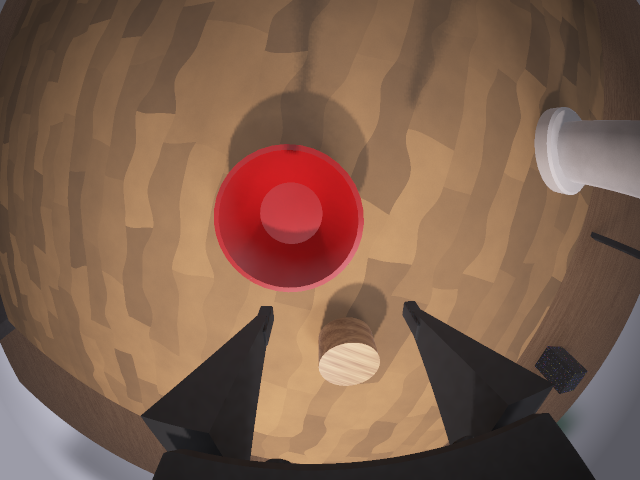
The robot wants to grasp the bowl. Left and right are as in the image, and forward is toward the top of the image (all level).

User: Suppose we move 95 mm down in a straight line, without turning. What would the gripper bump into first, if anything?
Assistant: The bowl
